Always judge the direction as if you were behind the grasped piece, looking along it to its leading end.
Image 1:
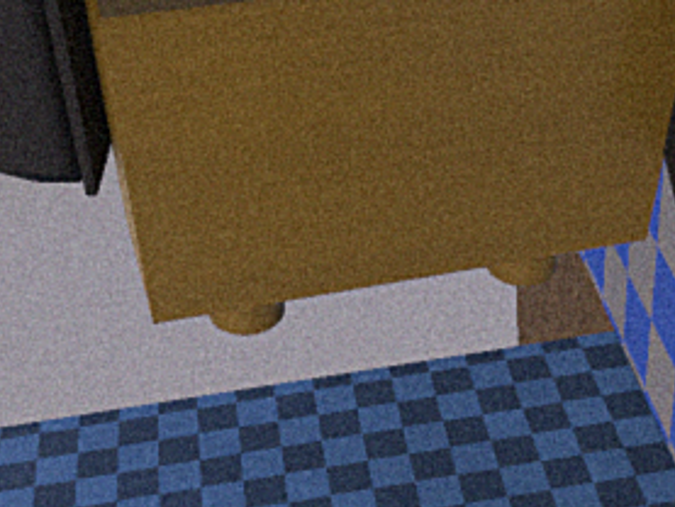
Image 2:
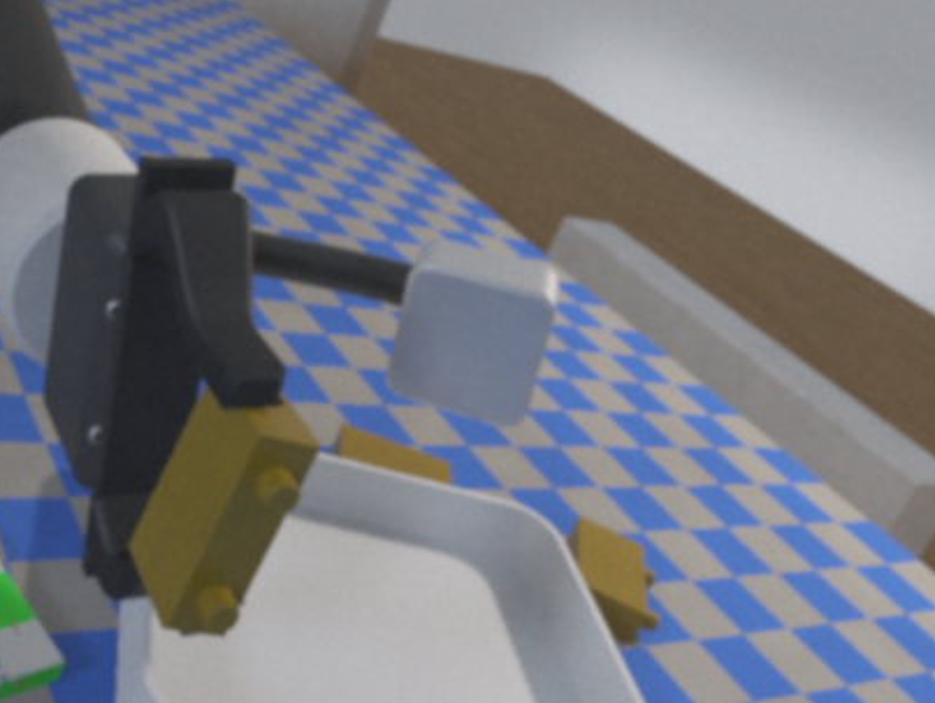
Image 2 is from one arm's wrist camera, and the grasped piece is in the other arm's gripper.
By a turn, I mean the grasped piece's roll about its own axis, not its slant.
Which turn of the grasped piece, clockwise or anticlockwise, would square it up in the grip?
clockwise
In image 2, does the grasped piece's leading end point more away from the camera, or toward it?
toward
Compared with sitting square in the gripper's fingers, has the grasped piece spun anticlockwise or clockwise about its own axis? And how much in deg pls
anticlockwise, 16 degrees
